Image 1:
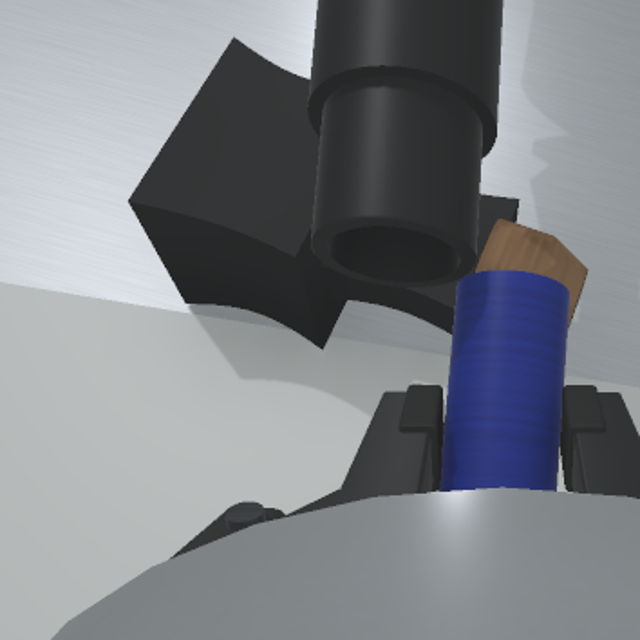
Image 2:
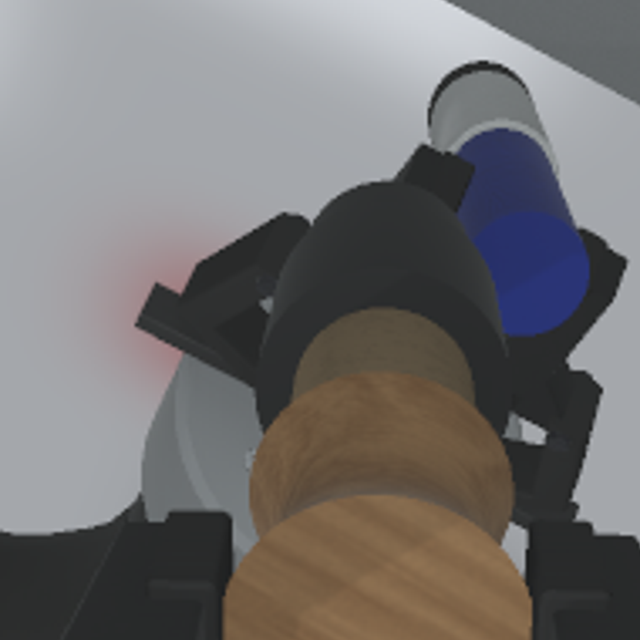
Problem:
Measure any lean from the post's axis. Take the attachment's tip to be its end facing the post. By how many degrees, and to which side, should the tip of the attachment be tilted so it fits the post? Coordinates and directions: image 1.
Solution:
2° to the left
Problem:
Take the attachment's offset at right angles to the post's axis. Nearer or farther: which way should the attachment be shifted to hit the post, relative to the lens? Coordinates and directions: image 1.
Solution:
Farther
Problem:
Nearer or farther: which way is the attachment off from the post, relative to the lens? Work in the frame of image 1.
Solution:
Nearer
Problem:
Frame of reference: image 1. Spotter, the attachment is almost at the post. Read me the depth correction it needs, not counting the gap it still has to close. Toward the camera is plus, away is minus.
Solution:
-7.0 mm
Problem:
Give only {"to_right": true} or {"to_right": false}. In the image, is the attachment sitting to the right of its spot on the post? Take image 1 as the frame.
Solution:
{"to_right": false}
